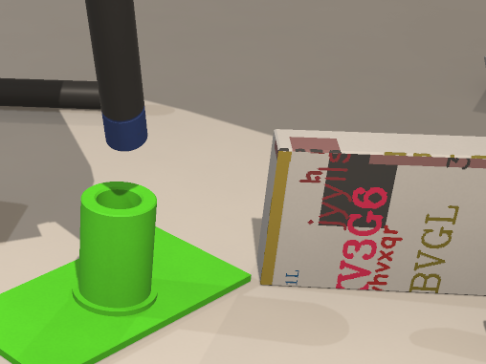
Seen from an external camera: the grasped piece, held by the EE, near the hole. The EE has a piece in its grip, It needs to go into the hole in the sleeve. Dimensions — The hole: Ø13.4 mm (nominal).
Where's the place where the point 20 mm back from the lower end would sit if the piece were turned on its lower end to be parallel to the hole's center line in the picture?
(130, 71)
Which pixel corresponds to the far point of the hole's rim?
(119, 187)
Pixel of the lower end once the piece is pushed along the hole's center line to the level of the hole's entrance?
(124, 197)
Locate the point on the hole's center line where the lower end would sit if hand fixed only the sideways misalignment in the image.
(121, 139)
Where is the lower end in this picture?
(126, 139)
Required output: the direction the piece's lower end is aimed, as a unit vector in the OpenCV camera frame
[0.16, 0.61, 0.78]
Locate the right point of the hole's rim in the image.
(141, 198)
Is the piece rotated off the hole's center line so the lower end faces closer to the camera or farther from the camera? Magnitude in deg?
19° farther
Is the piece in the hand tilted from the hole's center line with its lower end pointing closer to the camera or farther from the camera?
farther
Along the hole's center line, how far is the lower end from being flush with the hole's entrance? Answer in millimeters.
18.6 mm
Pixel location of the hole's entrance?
(118, 197)
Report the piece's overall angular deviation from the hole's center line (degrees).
21
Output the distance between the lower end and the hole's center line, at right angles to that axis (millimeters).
1.6
